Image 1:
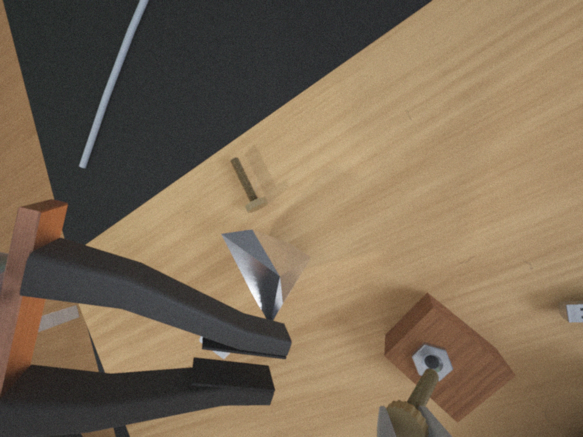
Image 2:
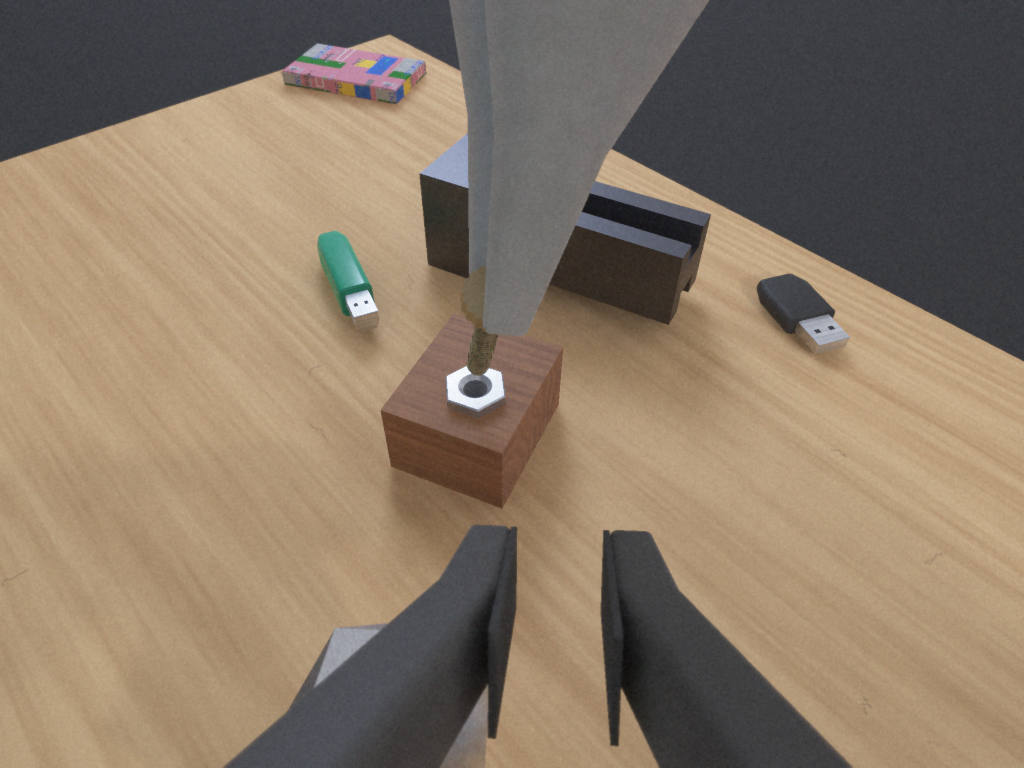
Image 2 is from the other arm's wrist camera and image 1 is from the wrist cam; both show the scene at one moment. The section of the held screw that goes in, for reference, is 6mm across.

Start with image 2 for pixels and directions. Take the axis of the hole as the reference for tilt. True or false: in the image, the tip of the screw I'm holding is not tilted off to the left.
False
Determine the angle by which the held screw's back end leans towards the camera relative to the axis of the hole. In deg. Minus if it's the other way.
+20
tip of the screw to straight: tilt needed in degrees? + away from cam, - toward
-20°
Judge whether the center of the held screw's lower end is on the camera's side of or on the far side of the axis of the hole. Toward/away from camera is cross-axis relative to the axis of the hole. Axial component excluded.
camera's side
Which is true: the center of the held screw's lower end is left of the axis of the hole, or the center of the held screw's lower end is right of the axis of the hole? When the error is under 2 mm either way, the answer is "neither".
neither
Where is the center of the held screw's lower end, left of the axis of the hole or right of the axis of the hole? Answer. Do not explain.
right
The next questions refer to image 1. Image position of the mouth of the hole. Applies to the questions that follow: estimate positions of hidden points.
[432, 363]
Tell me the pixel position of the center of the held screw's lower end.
[431, 374]
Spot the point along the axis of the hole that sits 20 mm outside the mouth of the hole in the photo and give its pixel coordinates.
[439, 390]
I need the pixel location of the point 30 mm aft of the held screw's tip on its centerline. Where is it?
[408, 417]
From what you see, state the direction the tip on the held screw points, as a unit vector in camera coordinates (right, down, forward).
[0.65, -0.10, 0.75]
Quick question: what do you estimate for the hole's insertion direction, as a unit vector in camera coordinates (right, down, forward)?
[0.34, -0.05, 0.94]
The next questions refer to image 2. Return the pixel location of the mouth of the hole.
[475, 385]
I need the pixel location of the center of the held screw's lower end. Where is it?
[477, 365]
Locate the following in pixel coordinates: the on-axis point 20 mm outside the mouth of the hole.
[472, 329]
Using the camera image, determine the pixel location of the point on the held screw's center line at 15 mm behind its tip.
[484, 338]
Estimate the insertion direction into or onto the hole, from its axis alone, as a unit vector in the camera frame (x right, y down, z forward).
[0.00, 0.68, 0.73]
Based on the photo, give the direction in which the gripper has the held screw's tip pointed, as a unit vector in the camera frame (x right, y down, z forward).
[-0.15, 0.39, 0.91]
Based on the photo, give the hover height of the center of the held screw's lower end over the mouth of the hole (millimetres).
8.4 mm
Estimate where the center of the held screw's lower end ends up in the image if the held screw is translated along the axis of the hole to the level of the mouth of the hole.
[478, 388]
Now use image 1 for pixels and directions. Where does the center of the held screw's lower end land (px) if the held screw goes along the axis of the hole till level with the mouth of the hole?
[429, 364]
